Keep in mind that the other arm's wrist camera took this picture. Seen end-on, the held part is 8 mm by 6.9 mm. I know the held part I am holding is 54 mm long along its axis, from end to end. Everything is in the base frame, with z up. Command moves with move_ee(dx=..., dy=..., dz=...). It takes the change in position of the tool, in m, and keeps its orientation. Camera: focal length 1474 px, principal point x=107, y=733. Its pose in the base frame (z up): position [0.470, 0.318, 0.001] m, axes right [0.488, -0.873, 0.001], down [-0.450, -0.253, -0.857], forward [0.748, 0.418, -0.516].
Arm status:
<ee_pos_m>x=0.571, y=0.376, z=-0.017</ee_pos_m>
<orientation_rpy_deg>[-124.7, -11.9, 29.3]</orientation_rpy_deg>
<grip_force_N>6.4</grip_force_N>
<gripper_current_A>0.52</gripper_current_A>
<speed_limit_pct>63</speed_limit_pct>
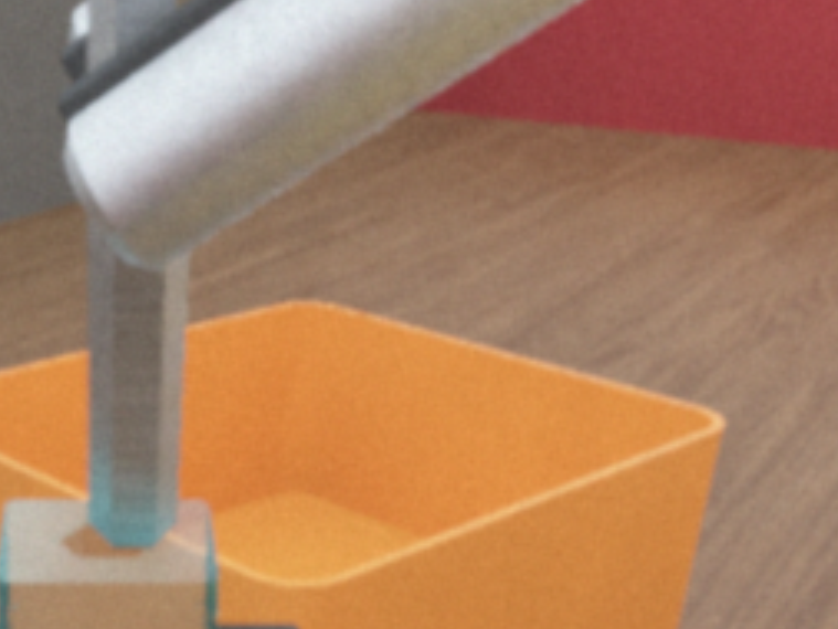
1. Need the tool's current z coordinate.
-0.017 m

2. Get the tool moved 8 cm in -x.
move_ee(dx=-0.080, dy=0.000, dz=0.000)

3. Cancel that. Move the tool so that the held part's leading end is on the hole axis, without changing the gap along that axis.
move_ee(dx=-0.001, dy=0.002, dz=0.000)
